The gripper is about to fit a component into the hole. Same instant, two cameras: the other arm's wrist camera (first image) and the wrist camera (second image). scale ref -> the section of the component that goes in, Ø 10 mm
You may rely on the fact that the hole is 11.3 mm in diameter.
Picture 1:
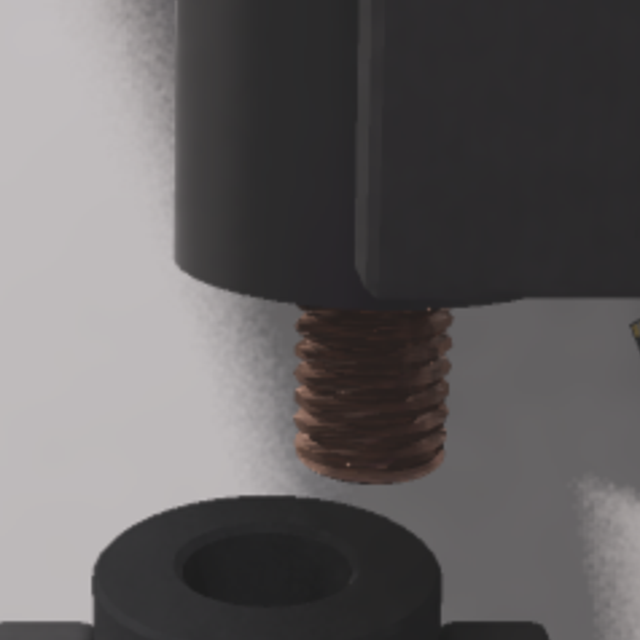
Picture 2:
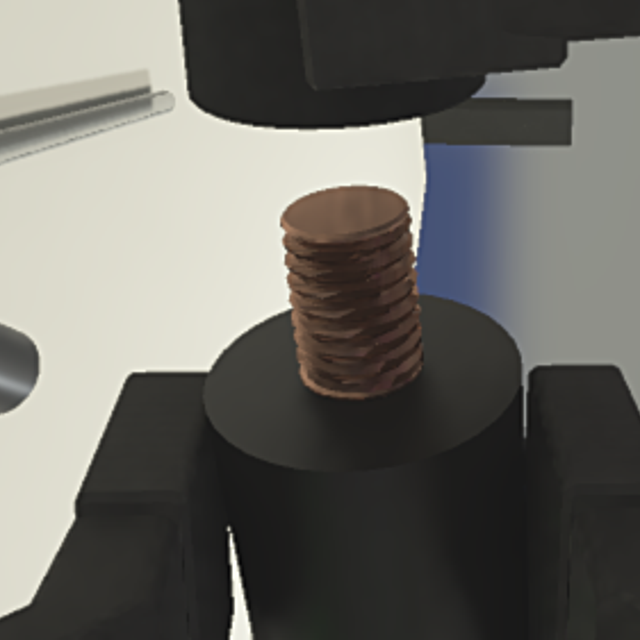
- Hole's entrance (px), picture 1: (267, 561)
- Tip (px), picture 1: (369, 454)
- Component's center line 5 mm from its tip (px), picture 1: (371, 382)
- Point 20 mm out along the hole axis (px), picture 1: (267, 268)
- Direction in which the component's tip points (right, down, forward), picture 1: [0.00, 0.95, 0.30]
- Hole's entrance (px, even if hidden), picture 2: (337, 84)
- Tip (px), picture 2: (344, 208)
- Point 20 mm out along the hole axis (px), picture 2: (351, 312)
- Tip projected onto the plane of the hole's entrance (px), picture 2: (338, 109)
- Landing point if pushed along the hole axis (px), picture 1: (367, 562)

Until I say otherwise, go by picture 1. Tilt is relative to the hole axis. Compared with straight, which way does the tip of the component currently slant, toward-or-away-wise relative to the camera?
Away from the camera

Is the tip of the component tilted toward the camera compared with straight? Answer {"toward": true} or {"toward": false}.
{"toward": false}

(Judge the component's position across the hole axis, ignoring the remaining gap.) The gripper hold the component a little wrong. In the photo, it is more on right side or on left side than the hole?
Right side

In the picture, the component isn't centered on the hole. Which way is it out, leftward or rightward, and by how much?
Rightward, 7 mm

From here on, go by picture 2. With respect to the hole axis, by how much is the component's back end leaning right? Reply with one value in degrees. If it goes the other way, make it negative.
3

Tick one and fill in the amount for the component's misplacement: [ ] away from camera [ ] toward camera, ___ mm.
Toward camera, 7 mm

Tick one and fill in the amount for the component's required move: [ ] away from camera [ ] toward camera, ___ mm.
Away from camera, 7 mm
